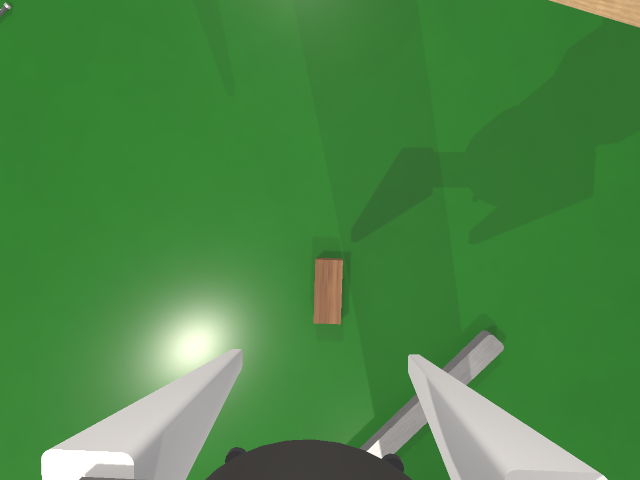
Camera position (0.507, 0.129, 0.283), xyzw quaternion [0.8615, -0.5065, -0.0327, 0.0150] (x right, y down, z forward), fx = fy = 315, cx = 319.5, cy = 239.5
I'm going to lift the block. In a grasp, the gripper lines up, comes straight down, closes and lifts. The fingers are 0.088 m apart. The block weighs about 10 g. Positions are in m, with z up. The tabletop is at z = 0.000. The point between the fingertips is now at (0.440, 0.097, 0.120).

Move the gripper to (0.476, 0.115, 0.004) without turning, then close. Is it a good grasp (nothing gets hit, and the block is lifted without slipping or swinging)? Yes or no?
Yes
